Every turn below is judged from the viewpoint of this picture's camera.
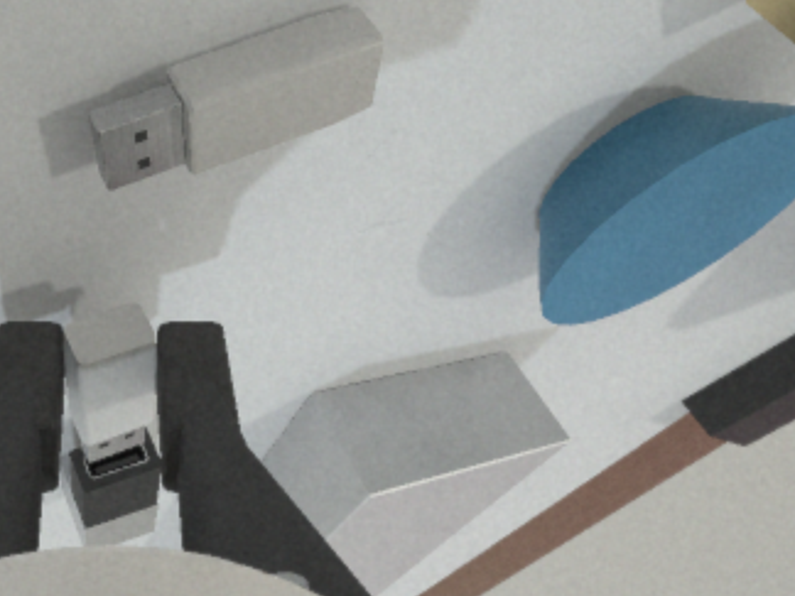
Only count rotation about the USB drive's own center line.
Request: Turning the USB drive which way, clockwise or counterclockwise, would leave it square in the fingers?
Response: clockwise
